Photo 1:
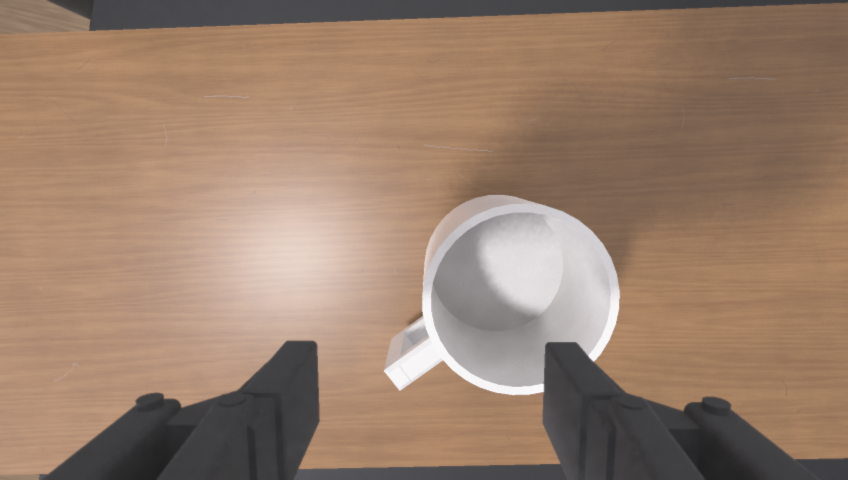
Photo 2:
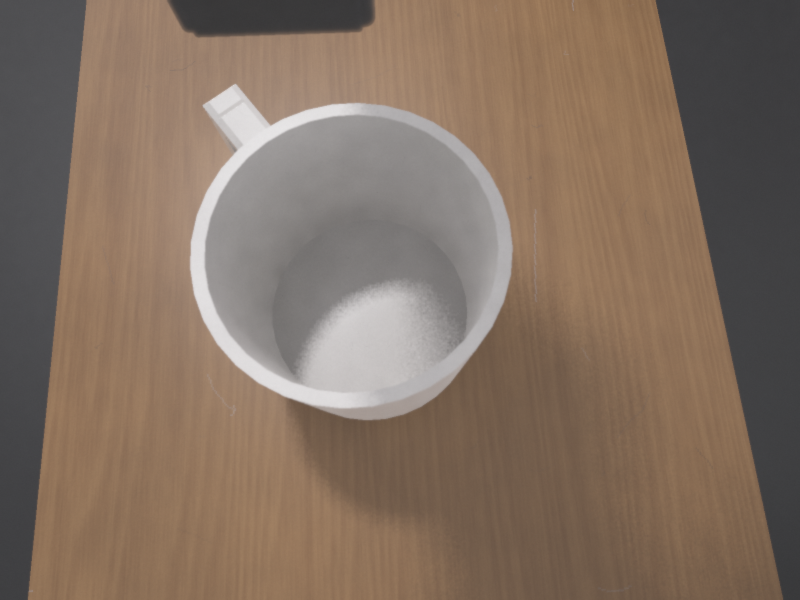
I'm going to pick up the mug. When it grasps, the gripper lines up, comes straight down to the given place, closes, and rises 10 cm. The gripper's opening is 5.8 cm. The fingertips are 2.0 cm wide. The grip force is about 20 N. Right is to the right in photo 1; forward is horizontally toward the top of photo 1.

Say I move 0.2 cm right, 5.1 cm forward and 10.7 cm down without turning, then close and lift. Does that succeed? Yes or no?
No

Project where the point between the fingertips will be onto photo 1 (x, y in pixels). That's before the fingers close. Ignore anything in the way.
(436, 179)

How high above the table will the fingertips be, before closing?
4.4 cm
